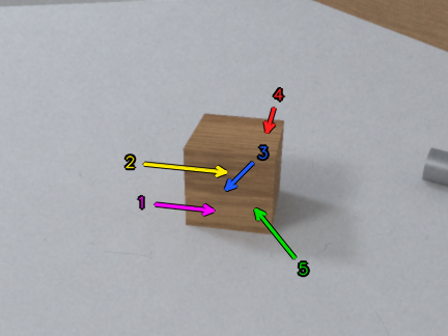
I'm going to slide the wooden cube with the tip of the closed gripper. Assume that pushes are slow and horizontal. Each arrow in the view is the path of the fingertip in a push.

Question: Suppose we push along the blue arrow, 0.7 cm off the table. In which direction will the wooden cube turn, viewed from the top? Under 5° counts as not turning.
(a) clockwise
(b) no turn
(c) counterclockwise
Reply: c
